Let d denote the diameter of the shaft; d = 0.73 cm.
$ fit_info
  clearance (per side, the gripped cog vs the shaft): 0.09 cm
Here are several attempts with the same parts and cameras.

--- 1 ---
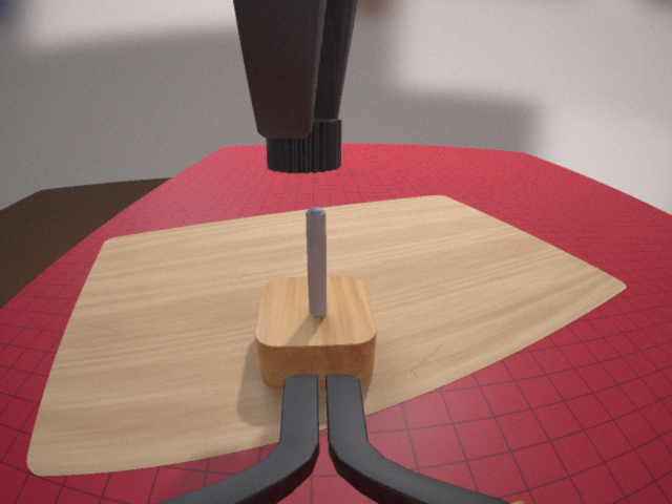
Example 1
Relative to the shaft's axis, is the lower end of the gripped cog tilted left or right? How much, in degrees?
0 degrees
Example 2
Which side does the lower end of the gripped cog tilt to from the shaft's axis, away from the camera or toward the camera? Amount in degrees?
0 degrees
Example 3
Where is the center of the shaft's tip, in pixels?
(315, 209)

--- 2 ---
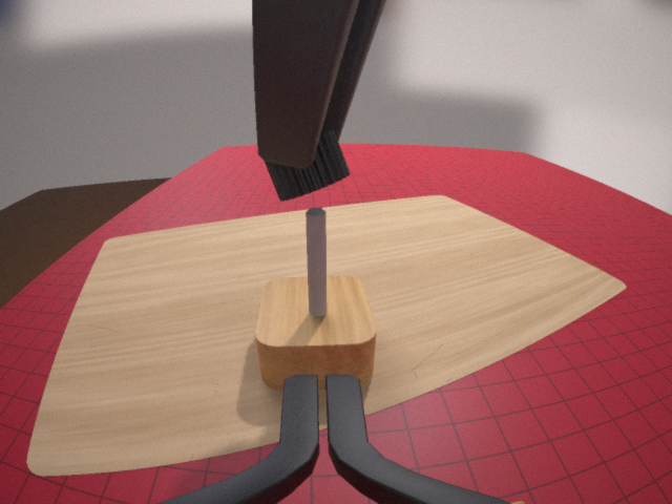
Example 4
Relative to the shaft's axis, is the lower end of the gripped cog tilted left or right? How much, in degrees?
right, 20 degrees
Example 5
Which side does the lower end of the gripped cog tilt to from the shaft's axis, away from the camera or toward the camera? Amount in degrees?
toward, 8 degrees
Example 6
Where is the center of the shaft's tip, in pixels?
(315, 209)

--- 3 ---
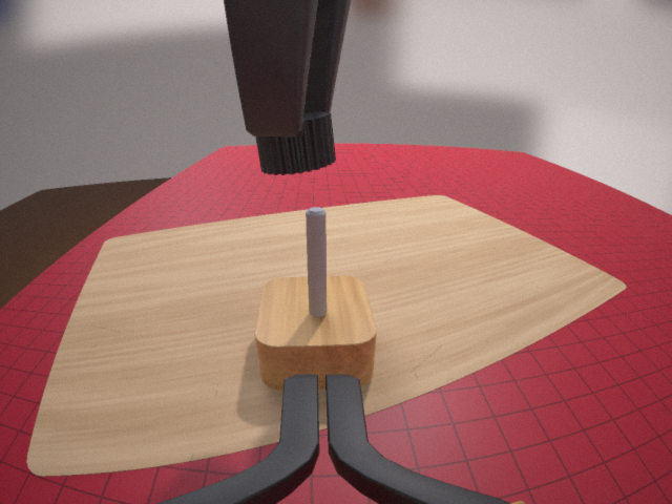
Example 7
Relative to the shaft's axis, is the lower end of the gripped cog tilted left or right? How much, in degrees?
right, 7 degrees
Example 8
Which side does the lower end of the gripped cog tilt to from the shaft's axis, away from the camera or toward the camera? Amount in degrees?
away, 3 degrees
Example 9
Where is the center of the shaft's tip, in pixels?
(315, 209)
